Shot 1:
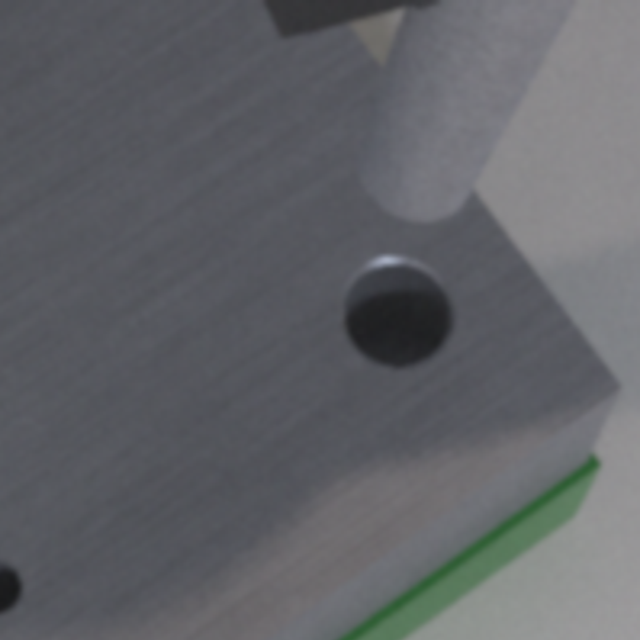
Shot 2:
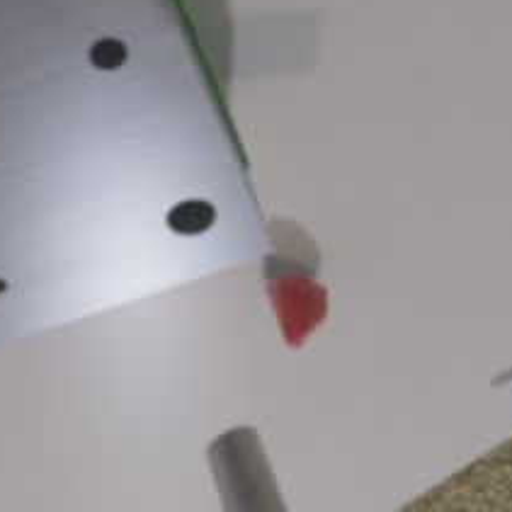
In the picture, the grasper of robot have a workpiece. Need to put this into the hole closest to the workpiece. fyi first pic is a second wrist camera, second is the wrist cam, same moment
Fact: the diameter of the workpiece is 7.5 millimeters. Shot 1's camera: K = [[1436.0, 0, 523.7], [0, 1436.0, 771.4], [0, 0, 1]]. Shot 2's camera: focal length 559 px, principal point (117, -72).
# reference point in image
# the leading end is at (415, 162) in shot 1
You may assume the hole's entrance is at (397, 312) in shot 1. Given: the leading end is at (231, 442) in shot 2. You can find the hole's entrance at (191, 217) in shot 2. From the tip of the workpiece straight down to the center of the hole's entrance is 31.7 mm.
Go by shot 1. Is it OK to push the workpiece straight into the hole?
No. Swing the workpiece's tail end 11° left, pivoting on its leading end. Shift the workpiece 1 mm left and 4 mm farther from the camera. Then guide it straight in.
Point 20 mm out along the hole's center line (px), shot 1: (401, 195)
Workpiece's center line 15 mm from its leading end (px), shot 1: (480, 20)
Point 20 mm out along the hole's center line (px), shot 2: (216, 331)
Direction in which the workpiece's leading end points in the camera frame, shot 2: [-0.25, -0.42, 0.87]
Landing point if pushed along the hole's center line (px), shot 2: (188, 232)
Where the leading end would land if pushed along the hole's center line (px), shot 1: (404, 358)
